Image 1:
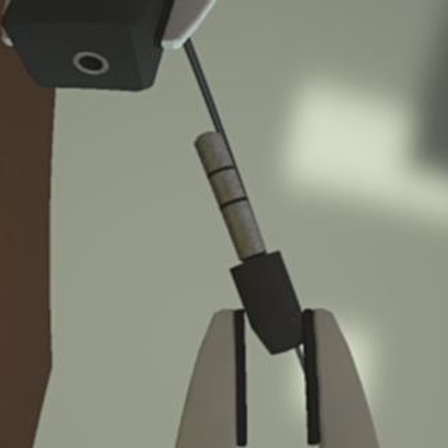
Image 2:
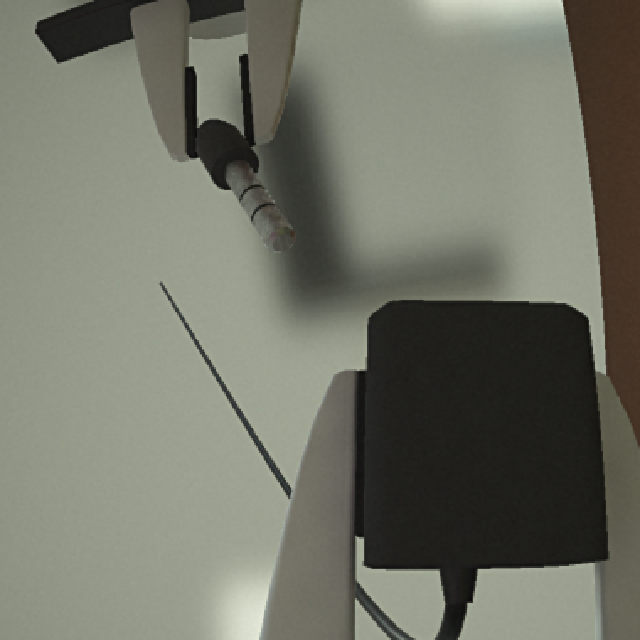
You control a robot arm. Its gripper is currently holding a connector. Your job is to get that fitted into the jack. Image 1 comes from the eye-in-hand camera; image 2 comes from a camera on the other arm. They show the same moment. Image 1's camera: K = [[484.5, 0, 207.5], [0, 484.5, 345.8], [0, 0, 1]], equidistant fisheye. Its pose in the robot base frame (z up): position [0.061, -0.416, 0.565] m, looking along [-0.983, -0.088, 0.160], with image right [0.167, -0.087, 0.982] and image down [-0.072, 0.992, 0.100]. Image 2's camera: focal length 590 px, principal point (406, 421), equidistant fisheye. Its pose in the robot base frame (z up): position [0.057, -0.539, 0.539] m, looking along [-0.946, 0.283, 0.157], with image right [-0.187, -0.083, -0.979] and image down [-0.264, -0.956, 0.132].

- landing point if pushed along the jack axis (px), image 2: (273, 335)

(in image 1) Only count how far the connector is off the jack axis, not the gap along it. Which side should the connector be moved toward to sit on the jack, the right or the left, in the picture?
left

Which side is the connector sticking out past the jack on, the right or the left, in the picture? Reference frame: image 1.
right
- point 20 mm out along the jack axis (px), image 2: (450, 248)

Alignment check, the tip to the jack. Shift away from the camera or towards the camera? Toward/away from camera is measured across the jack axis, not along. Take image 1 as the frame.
away

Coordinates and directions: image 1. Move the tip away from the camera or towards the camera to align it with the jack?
away
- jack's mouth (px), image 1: (90, 63)
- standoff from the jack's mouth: 20.2 mm
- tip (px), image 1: (205, 135)
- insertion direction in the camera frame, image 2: [0.00, 0.96, -0.27]
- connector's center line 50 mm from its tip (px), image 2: (211, 132)
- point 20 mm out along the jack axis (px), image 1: (68, 126)
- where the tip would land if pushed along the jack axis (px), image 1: (220, 67)

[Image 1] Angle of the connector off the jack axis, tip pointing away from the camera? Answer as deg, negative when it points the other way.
-3
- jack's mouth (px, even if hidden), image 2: (453, 339)
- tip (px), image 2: (282, 243)

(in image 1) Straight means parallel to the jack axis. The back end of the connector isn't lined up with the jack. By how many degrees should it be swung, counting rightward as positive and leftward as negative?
-32°

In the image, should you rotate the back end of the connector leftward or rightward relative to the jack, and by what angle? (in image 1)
Leftward, 32°
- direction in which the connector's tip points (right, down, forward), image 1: [-0.35, -0.93, -0.09]

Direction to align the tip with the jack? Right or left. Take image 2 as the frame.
right

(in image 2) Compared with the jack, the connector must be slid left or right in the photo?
Right
